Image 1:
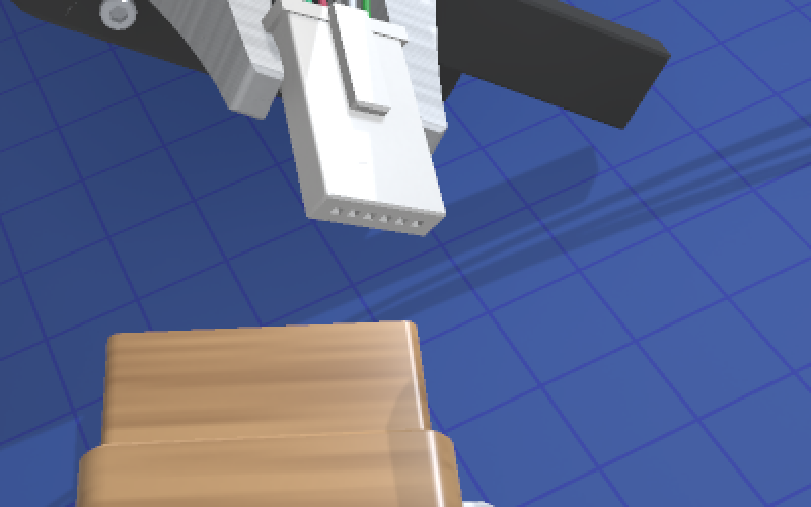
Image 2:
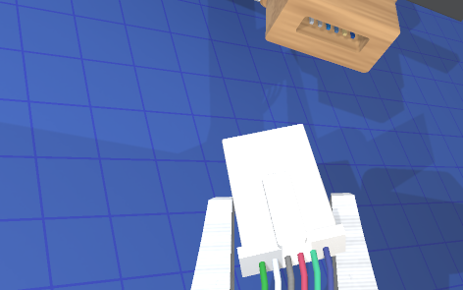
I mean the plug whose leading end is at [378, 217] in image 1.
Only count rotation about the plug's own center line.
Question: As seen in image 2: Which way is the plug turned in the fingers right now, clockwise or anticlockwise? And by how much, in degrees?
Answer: Anticlockwise, 3 degrees
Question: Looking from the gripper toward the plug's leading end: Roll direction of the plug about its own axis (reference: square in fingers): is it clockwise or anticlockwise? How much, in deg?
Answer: Anticlockwise, 3 degrees
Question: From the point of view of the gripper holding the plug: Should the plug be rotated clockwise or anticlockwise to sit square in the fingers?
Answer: Clockwise
